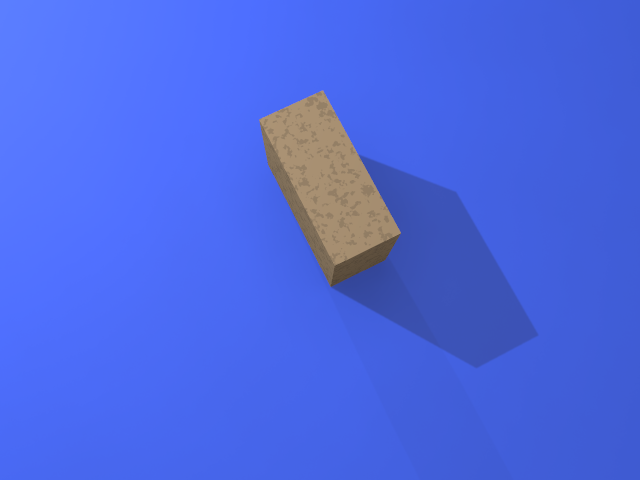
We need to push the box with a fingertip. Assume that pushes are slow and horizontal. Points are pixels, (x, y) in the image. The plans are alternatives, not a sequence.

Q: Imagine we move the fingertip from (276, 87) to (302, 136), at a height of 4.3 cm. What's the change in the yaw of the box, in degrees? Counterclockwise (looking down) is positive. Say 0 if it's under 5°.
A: 0

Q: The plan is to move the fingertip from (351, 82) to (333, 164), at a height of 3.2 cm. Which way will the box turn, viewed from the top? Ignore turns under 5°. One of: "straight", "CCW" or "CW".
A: CCW

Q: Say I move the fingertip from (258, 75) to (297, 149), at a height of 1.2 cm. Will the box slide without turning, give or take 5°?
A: Yes.

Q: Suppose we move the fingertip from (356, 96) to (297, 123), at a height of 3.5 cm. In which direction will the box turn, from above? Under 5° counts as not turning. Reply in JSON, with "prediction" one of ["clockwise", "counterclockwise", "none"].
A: {"prediction": "counterclockwise"}

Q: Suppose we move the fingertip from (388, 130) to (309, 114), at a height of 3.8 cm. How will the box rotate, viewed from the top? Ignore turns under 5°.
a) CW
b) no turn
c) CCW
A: c
